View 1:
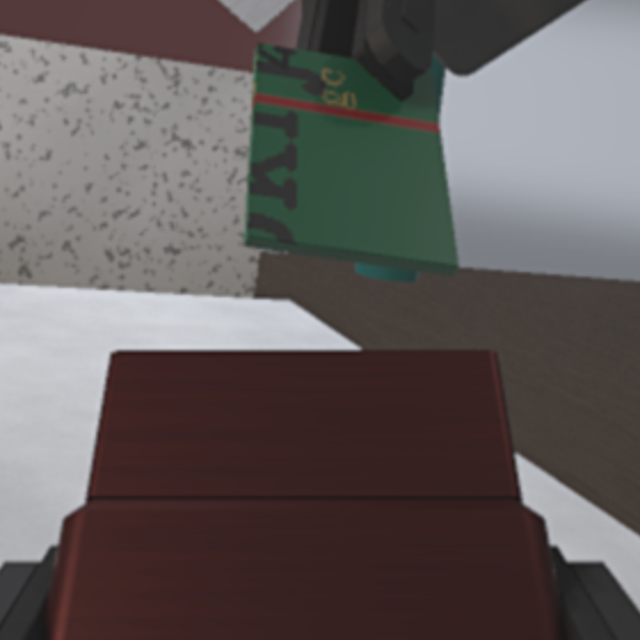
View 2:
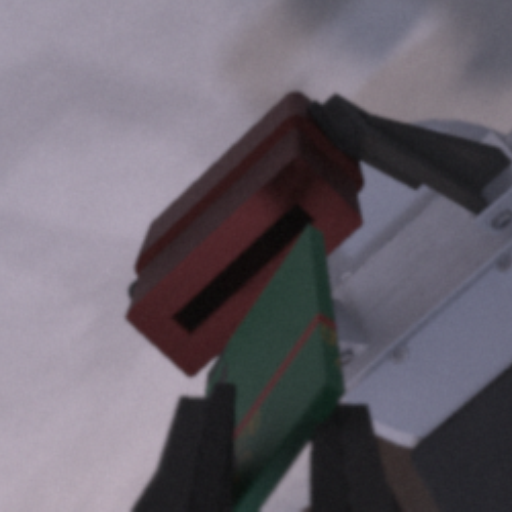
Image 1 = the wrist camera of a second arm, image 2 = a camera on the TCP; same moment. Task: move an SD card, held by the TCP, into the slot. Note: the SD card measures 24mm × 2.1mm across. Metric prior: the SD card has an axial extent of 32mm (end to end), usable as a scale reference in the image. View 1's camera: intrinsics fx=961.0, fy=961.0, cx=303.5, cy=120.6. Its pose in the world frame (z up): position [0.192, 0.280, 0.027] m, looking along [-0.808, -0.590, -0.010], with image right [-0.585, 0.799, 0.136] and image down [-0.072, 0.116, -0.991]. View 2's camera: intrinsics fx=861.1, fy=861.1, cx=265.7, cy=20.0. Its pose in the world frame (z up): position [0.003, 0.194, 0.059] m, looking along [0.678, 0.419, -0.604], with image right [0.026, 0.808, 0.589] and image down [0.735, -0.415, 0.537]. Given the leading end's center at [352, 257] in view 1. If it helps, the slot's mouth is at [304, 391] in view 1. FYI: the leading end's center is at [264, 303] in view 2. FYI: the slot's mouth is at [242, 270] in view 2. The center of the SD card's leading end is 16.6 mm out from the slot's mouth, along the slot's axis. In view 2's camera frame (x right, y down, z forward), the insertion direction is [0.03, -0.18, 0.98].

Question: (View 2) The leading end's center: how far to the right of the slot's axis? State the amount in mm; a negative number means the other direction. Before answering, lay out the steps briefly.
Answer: Leading end at [264, 303], slot at [242, 270]
Gap along the axis ≈ 16.6 mm
Pushed straight in, it lands at [267, 245]
Its miss has a component of 22.8 px to the right
Scale that way ≈ 6.9 px/mm
Offset = 22.8 / 6.9 = 3.3 mm
Final answer: 3.3
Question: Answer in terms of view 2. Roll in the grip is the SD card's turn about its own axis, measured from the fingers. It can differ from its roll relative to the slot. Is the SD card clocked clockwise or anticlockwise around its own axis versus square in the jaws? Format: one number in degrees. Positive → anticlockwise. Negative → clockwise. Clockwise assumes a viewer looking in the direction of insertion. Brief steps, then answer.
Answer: Across its leading end, its midline runs from [257, 298] to [271, 307]
Square in the fingers, that would run from [255, 302] to [272, 303]
So it's rolled about 31° clockwise
Final answer: -31
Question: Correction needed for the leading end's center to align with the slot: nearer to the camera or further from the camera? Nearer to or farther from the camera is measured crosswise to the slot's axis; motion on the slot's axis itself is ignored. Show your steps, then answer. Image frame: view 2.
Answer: View 2: leading end at [264, 303], slot at [242, 270]
View 1: leading end at [352, 257], slot at [304, 391]
Let g be the gap along the axis, d the offset away from view 2's camera, and s the offset to the right in view 2
s ≈ 3.3 mm
In view 2 it looks 3.6 mm out along the axis: 0.45 g + 0.89 d - 0.03 s = 3.6
In view 1 it looks 14.1 mm out along the axis: 0.86 g + 0.33 d + 0.39 s = 14.1
Solving: g = 16.5 mm, d = -4.2 mm
Final answer: further
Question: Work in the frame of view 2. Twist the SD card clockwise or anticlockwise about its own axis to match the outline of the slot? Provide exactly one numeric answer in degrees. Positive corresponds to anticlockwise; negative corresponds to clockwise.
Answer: -13
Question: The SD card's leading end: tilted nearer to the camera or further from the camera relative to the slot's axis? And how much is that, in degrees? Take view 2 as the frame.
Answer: nearer, 1°
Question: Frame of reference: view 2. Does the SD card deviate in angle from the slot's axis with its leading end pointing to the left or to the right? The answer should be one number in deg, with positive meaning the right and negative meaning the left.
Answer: -2
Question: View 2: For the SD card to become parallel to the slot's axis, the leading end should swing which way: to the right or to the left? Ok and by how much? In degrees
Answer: right, 2°
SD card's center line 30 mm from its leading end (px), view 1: [344, 72]
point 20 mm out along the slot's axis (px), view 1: [304, 232]
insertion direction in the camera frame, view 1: [0.00, 0.69, -0.73]
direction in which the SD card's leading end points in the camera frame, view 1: [0.00, 0.71, -0.70]
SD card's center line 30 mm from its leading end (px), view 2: [262, 473]
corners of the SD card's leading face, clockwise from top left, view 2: [308, 223], [323, 231], [221, 379], [207, 371]
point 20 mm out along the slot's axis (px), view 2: [233, 345]
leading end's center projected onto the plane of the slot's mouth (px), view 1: [358, 392]
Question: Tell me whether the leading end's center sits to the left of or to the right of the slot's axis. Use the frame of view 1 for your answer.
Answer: right
